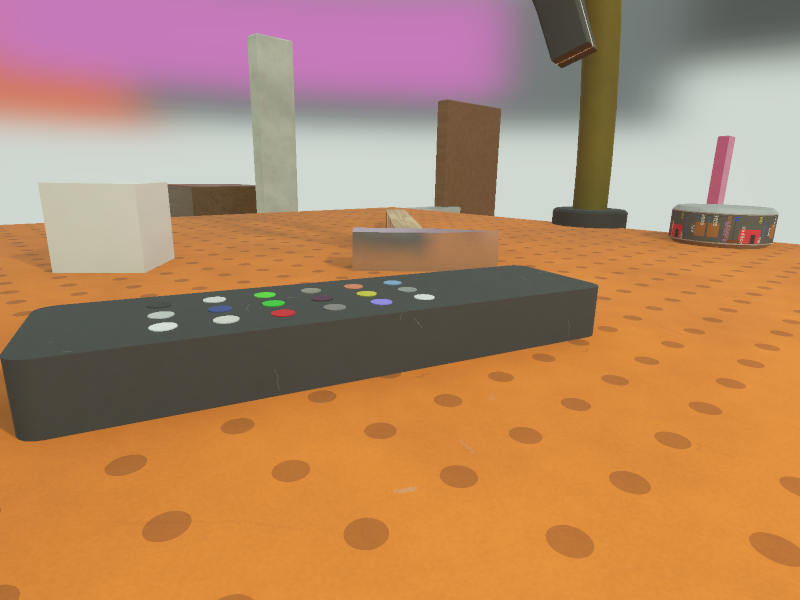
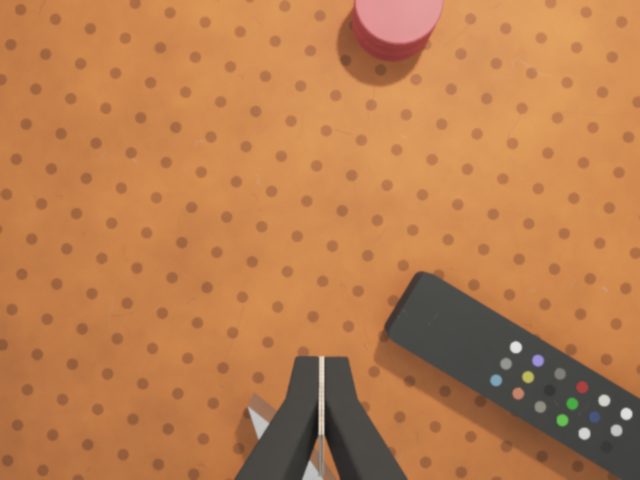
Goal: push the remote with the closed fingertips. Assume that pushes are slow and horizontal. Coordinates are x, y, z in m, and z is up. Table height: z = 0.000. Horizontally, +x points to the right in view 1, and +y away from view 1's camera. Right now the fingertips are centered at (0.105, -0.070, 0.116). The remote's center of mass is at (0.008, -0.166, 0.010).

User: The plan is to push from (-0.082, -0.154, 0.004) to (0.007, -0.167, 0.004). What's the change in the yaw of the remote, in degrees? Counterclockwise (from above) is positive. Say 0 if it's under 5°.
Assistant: 20
